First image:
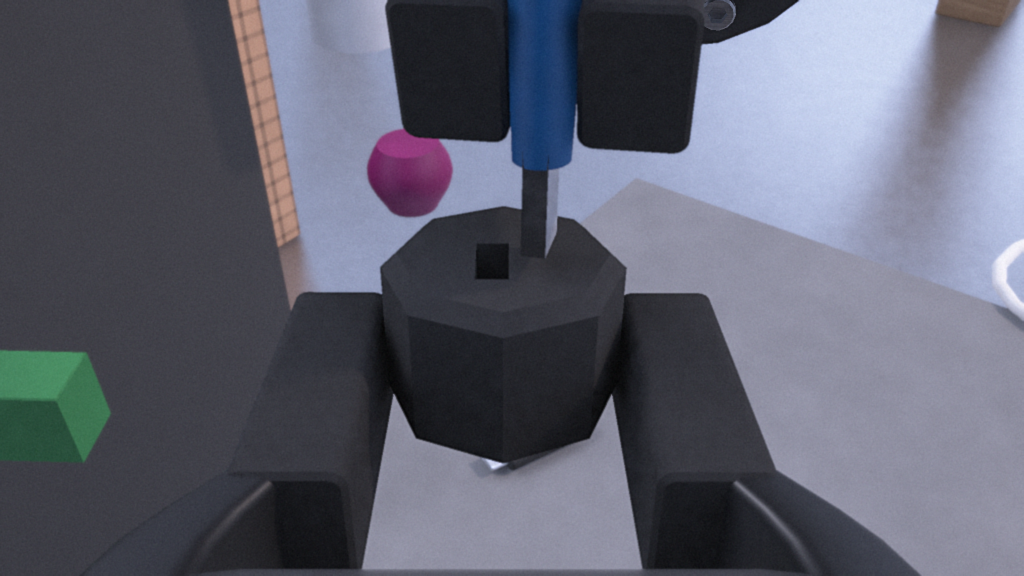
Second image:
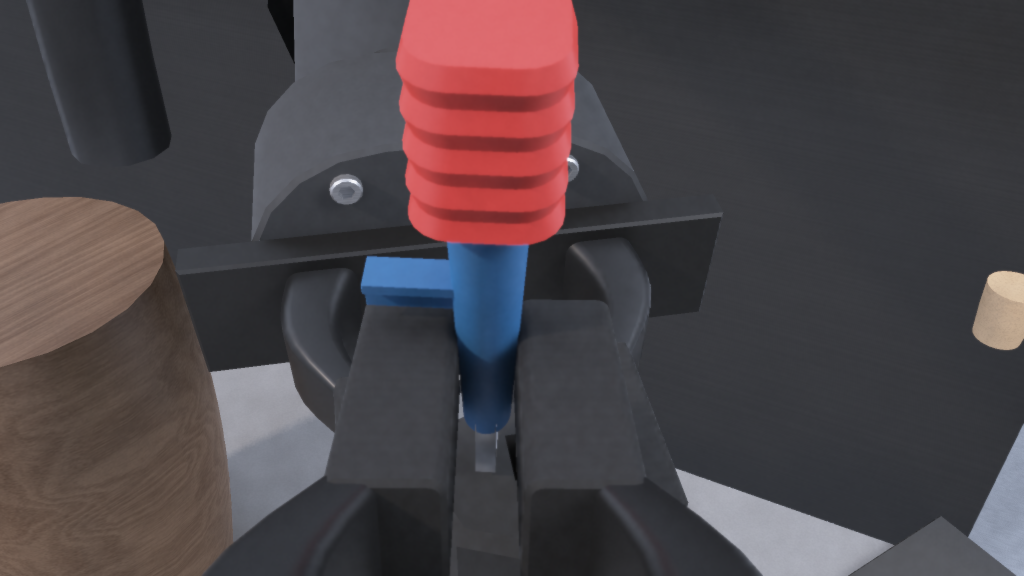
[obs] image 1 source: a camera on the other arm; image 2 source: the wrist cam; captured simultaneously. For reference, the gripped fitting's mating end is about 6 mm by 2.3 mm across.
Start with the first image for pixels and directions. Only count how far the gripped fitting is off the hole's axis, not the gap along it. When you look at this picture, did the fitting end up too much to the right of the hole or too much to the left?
right
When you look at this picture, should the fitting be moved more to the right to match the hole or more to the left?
left
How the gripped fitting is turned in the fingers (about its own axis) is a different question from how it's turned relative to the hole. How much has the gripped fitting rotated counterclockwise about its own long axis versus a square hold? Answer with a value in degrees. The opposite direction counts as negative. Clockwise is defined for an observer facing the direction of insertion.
-3
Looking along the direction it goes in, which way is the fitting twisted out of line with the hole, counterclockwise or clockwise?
It's twisted 13° clockwise out of line.
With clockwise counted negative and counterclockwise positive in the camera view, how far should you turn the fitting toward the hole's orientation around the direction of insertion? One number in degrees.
+13°
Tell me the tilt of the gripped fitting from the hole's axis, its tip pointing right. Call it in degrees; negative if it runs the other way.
0
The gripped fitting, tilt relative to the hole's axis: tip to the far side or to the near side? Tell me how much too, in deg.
near side, 4 degrees
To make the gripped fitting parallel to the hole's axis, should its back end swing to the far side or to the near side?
near side
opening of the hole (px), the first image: [492, 260]
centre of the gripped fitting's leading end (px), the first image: [539, 244]
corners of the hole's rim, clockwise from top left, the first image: [476, 243], [508, 243], [509, 279], [474, 279]
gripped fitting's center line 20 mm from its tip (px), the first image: [545, 26]
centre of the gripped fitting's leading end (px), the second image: [486, 451]
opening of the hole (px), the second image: [522, 455]
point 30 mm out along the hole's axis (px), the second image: [530, 270]
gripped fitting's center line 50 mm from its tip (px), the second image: [489, 101]
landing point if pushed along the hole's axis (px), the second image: [486, 460]
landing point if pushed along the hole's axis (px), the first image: [538, 261]
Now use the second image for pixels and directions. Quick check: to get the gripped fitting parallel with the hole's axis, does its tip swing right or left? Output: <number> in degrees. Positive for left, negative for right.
0
